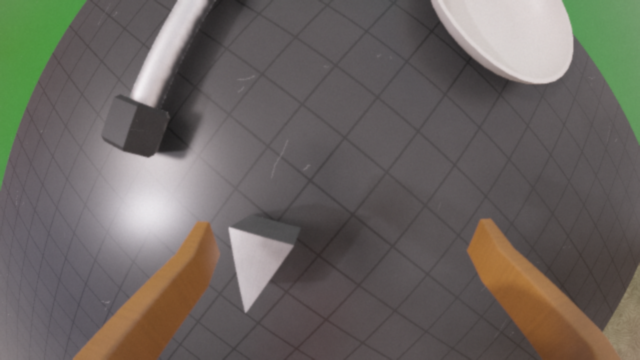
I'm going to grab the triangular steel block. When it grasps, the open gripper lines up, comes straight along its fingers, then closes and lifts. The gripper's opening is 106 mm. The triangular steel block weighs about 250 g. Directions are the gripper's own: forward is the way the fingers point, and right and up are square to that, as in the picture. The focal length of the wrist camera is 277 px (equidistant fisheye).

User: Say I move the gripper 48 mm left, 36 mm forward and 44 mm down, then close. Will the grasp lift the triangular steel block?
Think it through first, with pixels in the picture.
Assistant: Open fingertips: [180, 246] and [349, 252]
Their height above the table: 18 mm
Way in: clear.
The fingers overlap it by 34 mm from their tips.
Width at the pads: 26 mm
Once gripped, the pads press on it about 20° from head-on.
Weight: about 250 g
Center of mass: [263, 252]
The pads can hold that.
Answer: Yes.

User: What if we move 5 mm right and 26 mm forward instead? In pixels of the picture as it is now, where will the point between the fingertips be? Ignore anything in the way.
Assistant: [356, 201]

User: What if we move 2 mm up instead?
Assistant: [349, 239]
